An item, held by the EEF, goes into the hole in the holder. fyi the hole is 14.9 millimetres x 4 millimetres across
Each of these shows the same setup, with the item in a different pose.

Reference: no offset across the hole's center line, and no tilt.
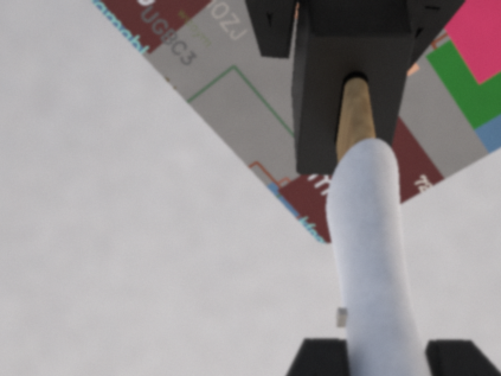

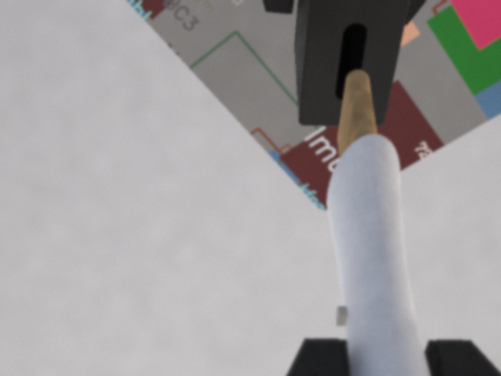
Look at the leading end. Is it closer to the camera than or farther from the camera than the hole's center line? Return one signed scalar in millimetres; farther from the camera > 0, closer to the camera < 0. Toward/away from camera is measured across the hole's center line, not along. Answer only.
-1.5
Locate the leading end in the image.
[352, 107]
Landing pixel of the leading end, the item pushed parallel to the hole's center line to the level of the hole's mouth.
[346, 56]
